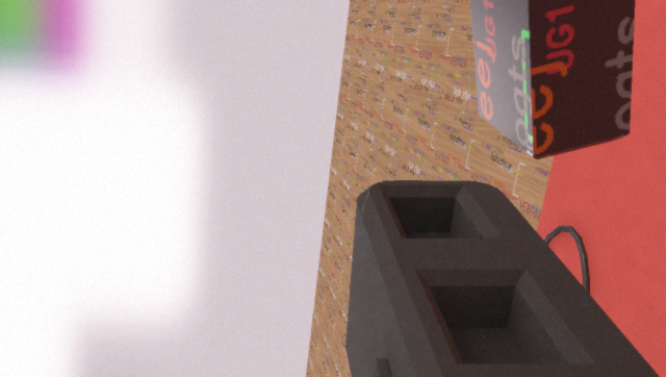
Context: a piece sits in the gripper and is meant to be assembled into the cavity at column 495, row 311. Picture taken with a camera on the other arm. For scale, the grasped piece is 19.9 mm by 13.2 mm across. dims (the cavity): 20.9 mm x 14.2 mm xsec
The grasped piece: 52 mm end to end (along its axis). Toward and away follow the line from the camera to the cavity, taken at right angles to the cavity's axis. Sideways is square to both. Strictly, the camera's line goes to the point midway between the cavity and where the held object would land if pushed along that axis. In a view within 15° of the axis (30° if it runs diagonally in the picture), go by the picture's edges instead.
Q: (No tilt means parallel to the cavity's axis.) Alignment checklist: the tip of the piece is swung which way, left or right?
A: right
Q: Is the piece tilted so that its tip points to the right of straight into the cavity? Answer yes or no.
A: yes
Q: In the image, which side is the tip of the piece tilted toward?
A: Right
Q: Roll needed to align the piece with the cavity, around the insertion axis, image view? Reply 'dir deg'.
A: cw 4.1
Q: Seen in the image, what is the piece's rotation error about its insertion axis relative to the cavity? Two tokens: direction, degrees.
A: anticlockwise 4.1
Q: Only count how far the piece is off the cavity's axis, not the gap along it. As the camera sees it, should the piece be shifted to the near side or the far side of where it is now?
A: the near side
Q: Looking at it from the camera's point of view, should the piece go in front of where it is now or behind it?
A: front
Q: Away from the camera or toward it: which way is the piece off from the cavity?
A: away
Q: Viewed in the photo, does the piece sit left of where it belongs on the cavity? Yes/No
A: No
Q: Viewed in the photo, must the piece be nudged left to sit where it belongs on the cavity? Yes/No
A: Yes
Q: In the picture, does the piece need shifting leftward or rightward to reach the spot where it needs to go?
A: It needs shifting leftward.
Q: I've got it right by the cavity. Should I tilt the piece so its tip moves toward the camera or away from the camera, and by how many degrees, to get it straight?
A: Tip toward the camera, 6.9°
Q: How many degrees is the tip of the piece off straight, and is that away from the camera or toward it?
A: 6.9°, away from the camera
